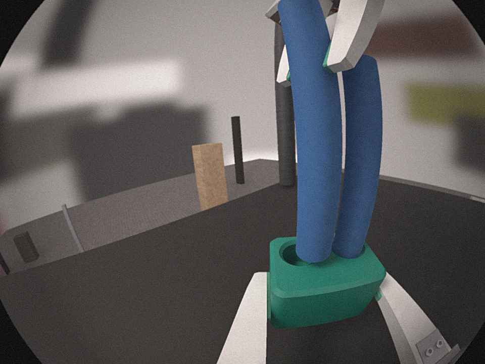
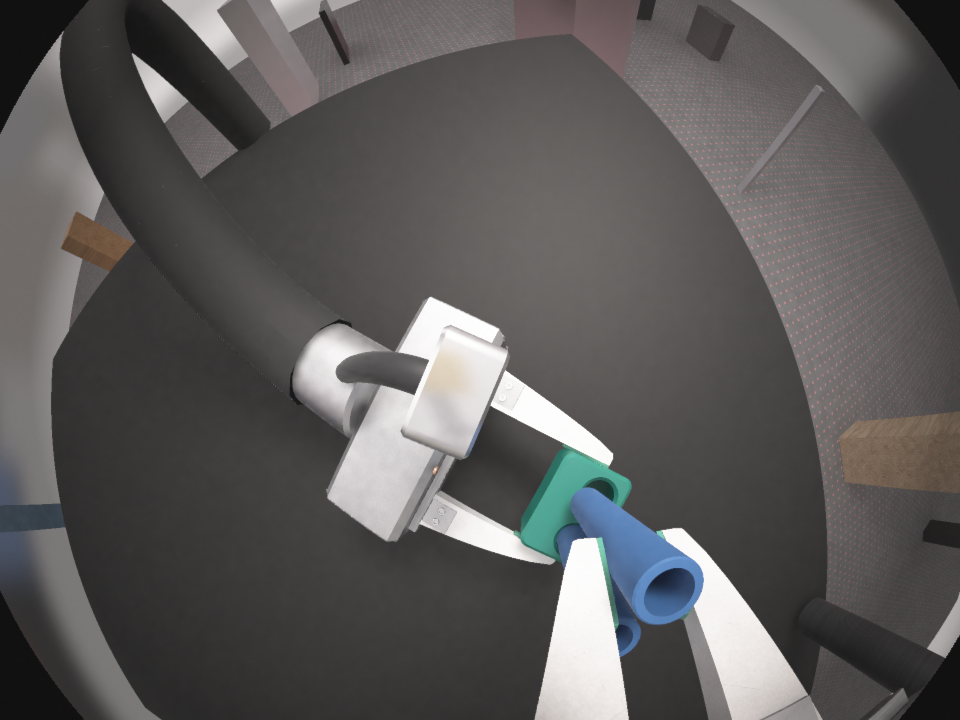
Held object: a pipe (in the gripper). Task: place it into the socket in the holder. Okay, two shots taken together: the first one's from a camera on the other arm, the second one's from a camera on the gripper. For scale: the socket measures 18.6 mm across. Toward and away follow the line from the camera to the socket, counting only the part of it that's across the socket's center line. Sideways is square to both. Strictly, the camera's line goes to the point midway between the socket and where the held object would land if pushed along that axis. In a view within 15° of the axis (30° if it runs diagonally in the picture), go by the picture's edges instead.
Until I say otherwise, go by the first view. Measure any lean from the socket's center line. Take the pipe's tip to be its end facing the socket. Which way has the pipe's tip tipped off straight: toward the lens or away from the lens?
Away from the lens, by 2°.
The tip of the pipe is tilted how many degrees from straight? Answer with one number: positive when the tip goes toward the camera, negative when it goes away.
-2°
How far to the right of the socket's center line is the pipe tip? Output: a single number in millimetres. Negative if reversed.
7.1
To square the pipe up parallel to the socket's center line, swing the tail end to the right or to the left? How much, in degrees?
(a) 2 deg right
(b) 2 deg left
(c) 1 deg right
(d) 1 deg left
a
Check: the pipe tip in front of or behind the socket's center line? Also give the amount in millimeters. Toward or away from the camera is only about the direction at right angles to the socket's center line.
In front, 3.9 mm
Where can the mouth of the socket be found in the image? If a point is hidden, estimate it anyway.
(299, 251)
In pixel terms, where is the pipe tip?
(313, 249)
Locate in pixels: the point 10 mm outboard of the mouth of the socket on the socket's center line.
(301, 236)
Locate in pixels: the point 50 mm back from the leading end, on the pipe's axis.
(319, 146)
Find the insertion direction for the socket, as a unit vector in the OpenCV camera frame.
[0.07, 0.95, 0.31]
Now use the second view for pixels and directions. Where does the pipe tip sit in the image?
(586, 503)
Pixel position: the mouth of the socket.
(598, 496)
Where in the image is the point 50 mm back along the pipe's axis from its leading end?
(608, 527)
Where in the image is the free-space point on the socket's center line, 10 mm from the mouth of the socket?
(602, 500)
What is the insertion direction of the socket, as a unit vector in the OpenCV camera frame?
[0.10, 0.18, 0.98]
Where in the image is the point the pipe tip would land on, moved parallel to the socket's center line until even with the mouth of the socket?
(585, 501)
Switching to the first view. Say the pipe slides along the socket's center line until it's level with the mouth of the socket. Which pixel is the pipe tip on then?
(311, 257)
